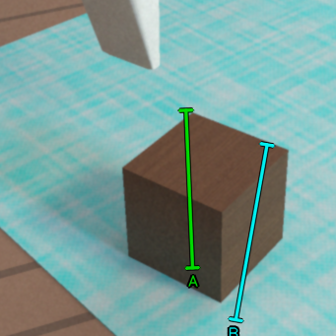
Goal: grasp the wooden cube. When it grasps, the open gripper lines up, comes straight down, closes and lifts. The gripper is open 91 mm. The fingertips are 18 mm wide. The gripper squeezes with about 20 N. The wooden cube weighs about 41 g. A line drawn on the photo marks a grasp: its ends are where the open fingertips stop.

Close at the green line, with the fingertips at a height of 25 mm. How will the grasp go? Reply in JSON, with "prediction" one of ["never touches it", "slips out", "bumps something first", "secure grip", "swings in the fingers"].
{"prediction": "secure grip"}
